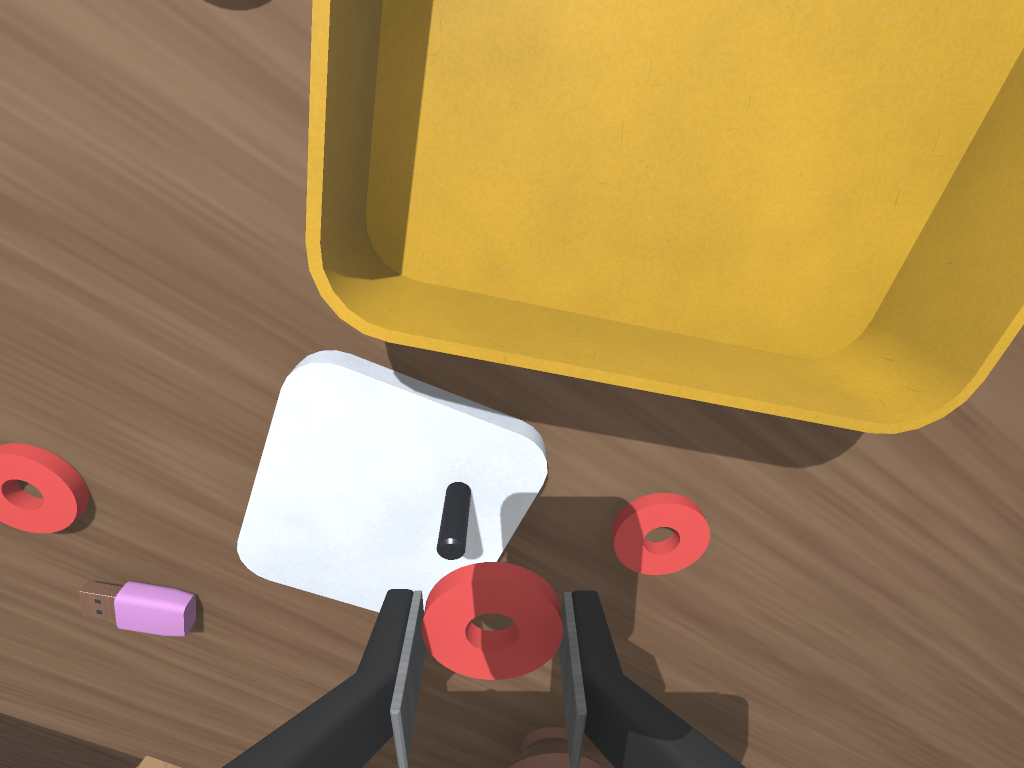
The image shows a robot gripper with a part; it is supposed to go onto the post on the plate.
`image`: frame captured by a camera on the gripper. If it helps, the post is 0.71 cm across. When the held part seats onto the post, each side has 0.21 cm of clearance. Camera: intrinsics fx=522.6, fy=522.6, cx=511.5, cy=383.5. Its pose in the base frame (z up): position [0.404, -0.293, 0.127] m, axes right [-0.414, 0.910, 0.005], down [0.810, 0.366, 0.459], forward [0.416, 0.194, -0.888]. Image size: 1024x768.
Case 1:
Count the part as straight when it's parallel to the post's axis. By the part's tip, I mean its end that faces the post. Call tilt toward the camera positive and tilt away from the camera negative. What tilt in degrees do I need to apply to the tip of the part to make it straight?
+2.4°
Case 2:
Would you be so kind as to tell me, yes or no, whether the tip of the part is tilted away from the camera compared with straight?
Yes
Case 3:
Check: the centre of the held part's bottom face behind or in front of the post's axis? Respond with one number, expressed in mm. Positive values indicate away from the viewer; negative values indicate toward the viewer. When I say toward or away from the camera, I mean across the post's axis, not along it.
0.5
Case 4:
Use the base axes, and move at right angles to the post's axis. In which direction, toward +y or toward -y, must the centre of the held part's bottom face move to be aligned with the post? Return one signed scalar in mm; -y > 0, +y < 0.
10.5
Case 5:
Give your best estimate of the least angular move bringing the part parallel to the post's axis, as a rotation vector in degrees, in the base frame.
[-1, 2, 0]
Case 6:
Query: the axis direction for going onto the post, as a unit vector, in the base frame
[0.00, 0.00, -1.00]
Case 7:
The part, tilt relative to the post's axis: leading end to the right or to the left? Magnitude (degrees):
right, 0.5°
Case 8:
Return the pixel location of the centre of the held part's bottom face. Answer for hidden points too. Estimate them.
(493, 612)
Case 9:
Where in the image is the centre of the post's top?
(450, 551)
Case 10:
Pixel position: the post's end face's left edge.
(439, 551)
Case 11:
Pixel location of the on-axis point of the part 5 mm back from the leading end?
(492, 632)
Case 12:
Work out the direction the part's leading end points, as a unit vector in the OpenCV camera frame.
[0.00, -0.42, 0.91]
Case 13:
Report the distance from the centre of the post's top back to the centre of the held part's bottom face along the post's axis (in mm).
16.3 mm
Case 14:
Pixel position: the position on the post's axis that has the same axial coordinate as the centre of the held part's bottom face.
(443, 607)
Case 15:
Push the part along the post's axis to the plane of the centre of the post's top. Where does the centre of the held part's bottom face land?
(494, 556)
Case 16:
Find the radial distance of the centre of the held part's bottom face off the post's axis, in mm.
10.9 mm
